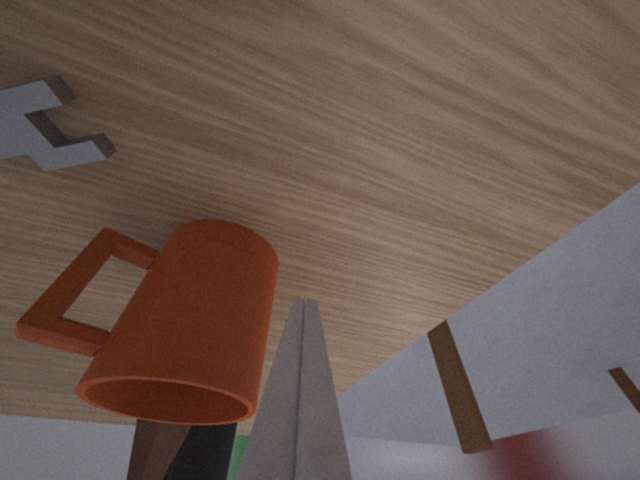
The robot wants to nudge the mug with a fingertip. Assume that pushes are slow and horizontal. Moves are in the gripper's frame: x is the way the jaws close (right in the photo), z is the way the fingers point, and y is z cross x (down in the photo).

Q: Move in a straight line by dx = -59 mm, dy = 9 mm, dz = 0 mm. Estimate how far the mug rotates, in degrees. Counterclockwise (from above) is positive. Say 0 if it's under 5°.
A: 26

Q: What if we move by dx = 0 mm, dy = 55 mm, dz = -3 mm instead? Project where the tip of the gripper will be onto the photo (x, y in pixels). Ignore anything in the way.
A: (312, 362)

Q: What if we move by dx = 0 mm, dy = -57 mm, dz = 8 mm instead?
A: (293, 173)

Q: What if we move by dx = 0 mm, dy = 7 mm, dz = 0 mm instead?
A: (306, 312)

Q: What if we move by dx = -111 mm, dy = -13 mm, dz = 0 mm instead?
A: (28, 287)
